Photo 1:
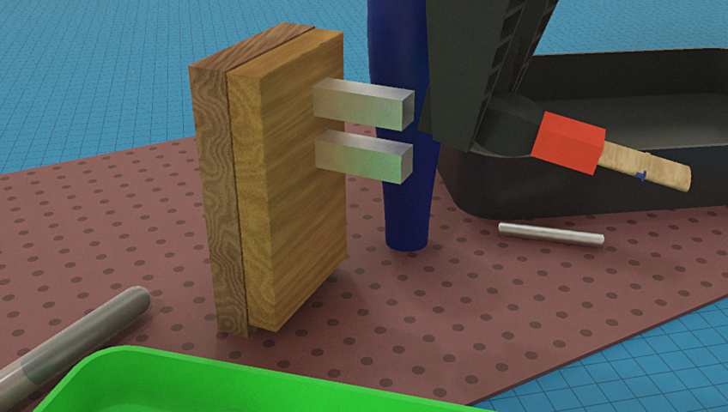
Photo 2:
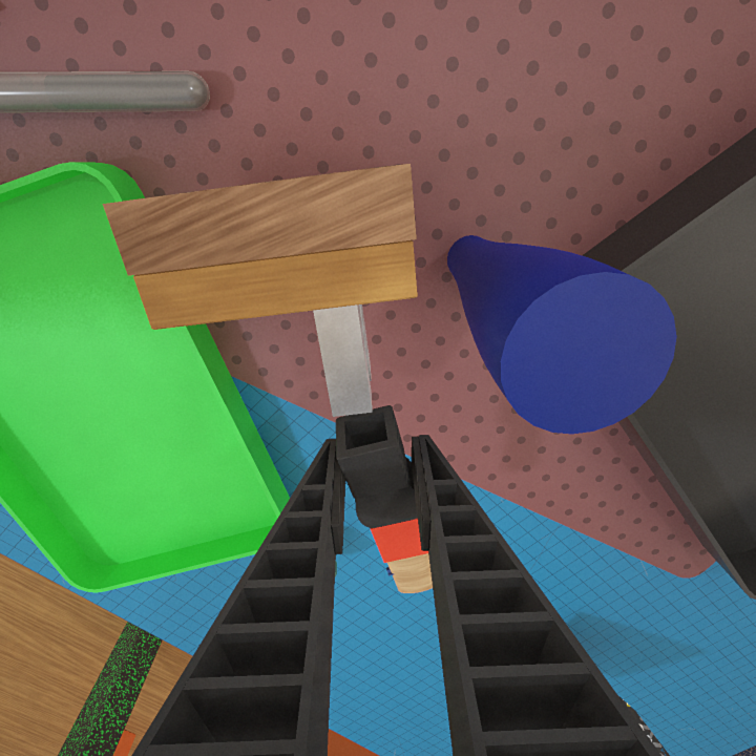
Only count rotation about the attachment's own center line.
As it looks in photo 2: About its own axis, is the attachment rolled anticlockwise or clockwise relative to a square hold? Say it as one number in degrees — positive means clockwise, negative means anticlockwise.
-4
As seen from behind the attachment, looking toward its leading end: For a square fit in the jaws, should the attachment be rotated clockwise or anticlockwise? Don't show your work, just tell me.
anticlockwise
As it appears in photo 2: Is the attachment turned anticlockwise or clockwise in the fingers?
anticlockwise
